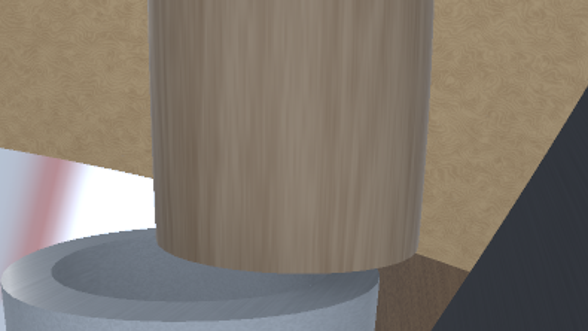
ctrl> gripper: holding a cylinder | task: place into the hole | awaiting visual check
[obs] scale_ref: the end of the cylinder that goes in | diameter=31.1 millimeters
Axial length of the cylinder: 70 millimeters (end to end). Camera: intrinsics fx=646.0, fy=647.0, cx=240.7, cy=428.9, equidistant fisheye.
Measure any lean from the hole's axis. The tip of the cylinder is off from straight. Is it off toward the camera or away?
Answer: away

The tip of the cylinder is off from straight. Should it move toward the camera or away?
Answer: toward

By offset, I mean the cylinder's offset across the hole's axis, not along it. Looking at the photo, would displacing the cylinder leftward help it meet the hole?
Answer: Yes

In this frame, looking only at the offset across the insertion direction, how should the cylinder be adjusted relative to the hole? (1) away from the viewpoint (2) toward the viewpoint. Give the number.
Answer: 2

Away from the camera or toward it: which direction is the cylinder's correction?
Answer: Toward the camera.

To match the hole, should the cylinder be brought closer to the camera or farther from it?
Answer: Closer
